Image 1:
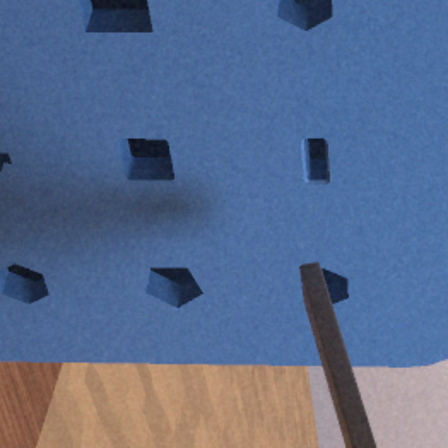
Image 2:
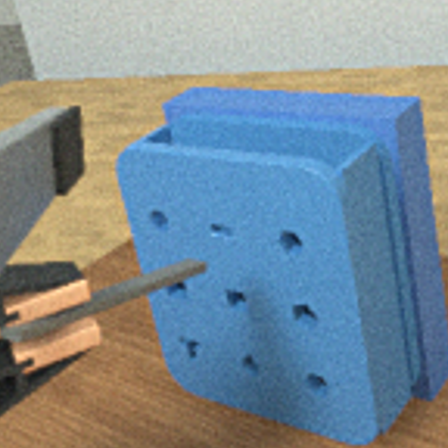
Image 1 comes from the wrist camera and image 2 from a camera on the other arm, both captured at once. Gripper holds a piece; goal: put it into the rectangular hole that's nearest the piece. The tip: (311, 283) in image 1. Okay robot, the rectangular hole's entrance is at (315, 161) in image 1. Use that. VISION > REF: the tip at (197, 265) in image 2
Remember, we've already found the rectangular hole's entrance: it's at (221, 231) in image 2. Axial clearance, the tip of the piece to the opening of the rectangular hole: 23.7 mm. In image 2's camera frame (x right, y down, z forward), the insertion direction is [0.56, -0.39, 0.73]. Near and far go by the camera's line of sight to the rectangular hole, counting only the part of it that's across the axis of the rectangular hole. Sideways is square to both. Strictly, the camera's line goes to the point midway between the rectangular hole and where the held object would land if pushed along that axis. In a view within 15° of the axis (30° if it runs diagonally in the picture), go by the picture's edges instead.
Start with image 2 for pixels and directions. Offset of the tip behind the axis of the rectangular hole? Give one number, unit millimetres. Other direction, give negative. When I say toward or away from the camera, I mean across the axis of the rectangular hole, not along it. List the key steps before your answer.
Image 2: tip at (197, 265), rectangular hole at (221, 231)
Image 1: tip at (311, 283), rectangular hole at (315, 161)
Let g be the gap along the axis, d the offset away from image 2's camera, and s the offset downward in image 2
s ≈ 4.1 mm
In image 2 it looks 13.7 mm out along the axis: 0.75 g + 0.66 d - 0.01 s = 13.7
In image 1 it looks 20.5 mm out along the axis: 0.62 g - 0.56 d + 0.55 s = 20.5
Solving: g = 23.8 mm, d = -6.2 mm
Answer: -6.2
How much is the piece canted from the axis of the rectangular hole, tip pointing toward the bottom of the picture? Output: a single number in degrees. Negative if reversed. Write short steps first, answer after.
Tip at (197, 265)
50 mm back along its center line: (86, 305)
If it were straight, that would be at (96, 346)
The difference has a component of 38.1 px toward the top of the picture
At about 3.29 px/mm, that's 38.1 / 3.29 = 11.6 mm
Its rear end leans asin(11.6 / 50) = 13° that way, so its tip points toward the bottom of the picture
Answer: 13
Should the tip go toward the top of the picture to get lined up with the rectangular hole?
Yes
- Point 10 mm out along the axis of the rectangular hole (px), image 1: (311, 197)
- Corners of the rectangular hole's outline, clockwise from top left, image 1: (303, 140), (324, 140), (327, 182), (307, 182)
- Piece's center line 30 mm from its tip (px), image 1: (348, 407)
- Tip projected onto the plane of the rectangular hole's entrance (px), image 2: (237, 233)
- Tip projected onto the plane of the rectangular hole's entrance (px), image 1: (320, 194)
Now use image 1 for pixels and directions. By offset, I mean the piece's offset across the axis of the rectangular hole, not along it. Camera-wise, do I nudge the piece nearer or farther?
nearer
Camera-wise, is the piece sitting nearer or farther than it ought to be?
farther
